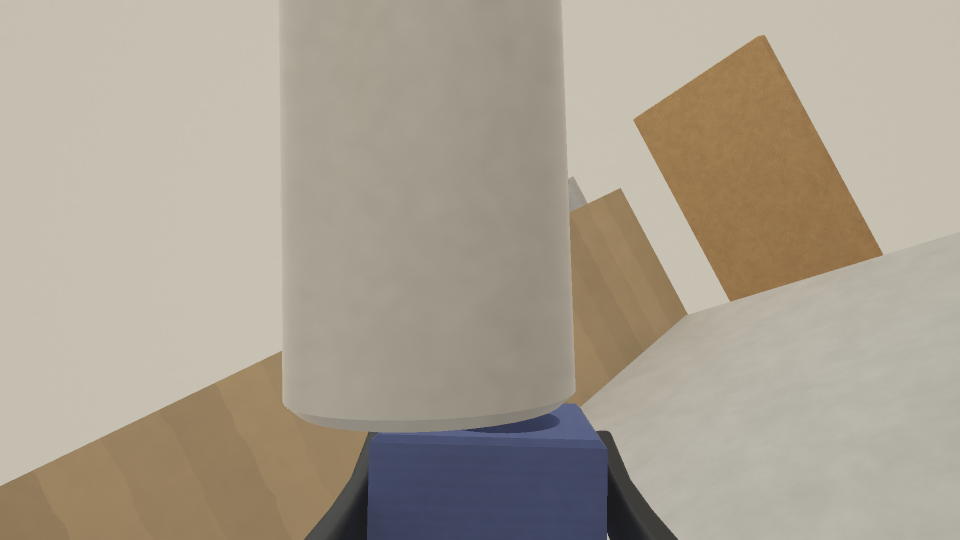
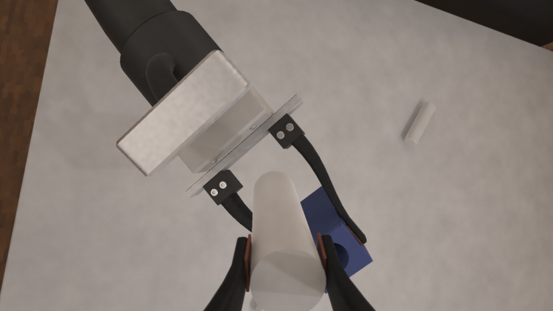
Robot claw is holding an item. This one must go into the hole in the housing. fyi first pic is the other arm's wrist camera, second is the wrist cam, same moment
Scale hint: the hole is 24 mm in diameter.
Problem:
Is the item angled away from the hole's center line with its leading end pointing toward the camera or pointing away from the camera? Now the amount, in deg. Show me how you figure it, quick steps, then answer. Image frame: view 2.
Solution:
Leading end at x=274, y=190
50 mm back along its center line: x=279, y=227
If it were straight, that would be at x=275, y=230
The difference has a component of 2.4 px toward the camera
At about 2.17 px/mm, that's 2.4 / 2.17 = 1.1 mm
Its tail end leans asin(1.1 / 50) = 1° that way, so its leading end points away from the camera
So: away, 1°
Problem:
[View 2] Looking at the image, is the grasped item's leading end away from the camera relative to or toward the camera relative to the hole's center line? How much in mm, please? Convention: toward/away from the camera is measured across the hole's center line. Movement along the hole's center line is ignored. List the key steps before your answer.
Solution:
View 2: leading end at x=274, y=190, hole at x=330, y=259
View 1: leading end at x=432, y=402, hole at x=496, y=418
Let g be the gap along the axis, d the offset away from view 2's camera, and s the offset to the right in view 2
s ≈ -24.1 mm
In view 2 it looks -44.3 mm out along the axis: 0.54 g + 0.84 d + 0.08 s = -44.3
In view 1 it looks 1.1 mm out along the axis: 0.98 g + 0.18 d + 0.09 s = 1.1
Solving: g = 14.3 mm, d = -59.6 mm
So: toward, 59.6 mm
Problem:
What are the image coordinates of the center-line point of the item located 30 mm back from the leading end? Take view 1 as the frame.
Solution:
x=423, y=45
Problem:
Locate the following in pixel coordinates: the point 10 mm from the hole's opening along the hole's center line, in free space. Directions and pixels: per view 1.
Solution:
x=497, y=365
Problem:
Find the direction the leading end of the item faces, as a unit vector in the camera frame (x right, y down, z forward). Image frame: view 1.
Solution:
[0.03, 1.00, -0.05]
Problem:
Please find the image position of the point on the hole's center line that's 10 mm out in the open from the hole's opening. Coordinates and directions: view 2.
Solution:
x=333, y=268
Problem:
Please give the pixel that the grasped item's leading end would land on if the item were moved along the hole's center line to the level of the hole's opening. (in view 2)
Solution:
x=273, y=182
